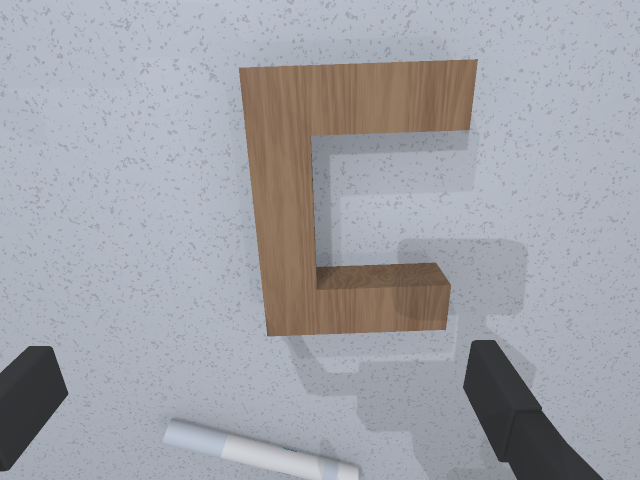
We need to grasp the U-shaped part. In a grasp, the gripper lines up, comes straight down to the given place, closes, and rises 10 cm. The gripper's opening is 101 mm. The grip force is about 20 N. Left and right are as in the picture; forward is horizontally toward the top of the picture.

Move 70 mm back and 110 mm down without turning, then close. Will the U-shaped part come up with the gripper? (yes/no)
no
